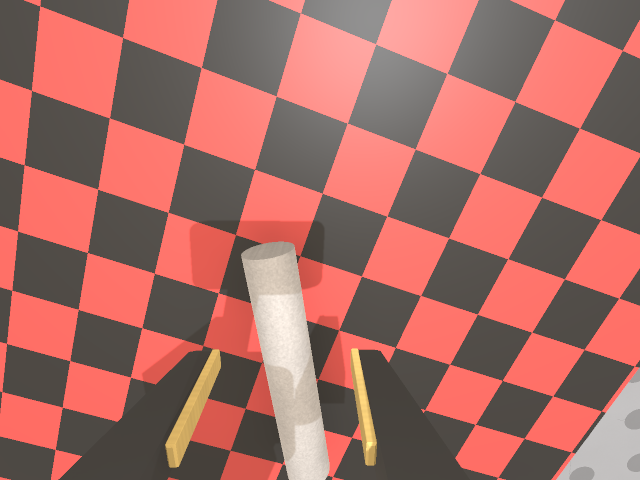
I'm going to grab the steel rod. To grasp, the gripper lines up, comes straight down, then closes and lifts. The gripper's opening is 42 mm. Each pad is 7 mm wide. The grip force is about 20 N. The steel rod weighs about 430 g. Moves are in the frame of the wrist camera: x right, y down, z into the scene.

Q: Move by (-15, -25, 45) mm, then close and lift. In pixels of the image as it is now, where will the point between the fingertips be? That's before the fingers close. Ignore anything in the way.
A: (264, 268)

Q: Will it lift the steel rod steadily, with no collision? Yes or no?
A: No

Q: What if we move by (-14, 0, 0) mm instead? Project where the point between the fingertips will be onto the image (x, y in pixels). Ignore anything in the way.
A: (243, 357)

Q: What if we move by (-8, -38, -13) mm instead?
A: (251, 240)

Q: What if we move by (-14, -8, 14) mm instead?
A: (252, 321)

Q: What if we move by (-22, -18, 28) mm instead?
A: (238, 289)
